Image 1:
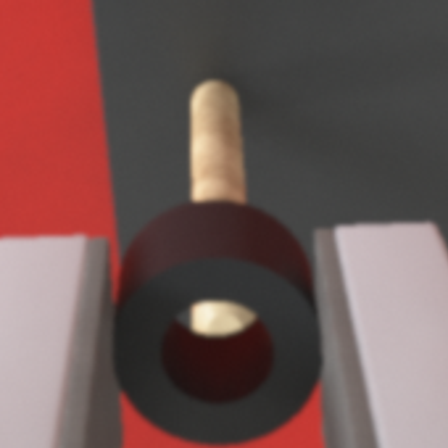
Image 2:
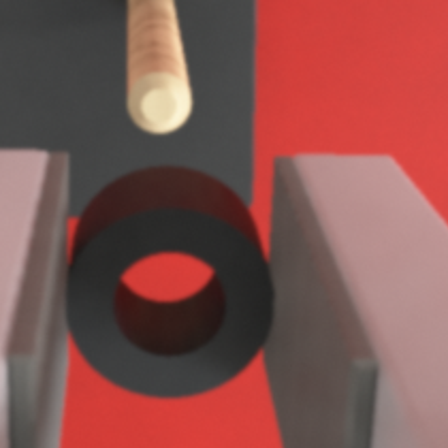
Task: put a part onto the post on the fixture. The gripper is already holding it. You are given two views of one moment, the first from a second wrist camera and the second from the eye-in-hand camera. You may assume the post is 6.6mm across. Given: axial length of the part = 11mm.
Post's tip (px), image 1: [224, 330]
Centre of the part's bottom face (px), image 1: [215, 286]
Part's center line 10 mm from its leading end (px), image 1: [217, 346]
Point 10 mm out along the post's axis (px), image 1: [226, 386]
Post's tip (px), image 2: [159, 106]
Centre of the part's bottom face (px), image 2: [165, 254]
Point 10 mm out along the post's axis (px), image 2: [162, 135]
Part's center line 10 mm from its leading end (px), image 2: [169, 299]
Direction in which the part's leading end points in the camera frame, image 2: [0.00, -0.30, 0.95]
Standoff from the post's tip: 11.4 mm
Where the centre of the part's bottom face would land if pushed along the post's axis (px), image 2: [162, 211]
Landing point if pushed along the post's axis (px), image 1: [213, 228]

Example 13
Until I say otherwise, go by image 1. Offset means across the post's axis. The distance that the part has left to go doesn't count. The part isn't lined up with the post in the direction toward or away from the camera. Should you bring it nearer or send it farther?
Farther
